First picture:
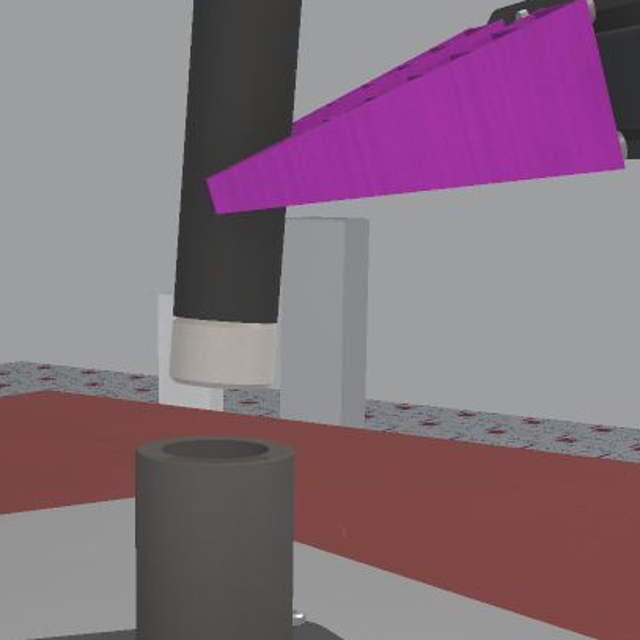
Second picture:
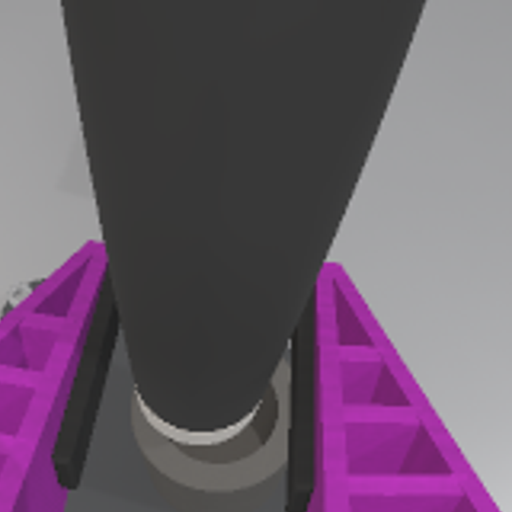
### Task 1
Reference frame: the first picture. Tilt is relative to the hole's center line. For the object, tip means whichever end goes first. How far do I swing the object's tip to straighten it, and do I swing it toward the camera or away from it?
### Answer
3°, away from the camera
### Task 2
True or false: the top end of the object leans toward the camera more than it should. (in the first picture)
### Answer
False
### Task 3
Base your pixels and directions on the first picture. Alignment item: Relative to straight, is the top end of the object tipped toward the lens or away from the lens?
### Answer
The top end is tipped 3° away from the lens.
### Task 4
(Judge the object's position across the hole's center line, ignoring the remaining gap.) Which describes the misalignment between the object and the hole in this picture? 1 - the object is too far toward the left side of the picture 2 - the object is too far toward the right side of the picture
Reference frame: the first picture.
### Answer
2
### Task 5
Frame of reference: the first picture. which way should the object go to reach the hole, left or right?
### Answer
left
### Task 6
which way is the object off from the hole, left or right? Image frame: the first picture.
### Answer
right
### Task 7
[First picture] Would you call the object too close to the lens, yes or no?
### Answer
Yes
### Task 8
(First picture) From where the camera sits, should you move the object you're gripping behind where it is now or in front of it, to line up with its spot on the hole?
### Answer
Behind
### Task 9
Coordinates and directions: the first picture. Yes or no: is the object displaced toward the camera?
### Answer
Yes
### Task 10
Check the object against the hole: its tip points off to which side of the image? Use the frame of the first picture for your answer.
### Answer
Left
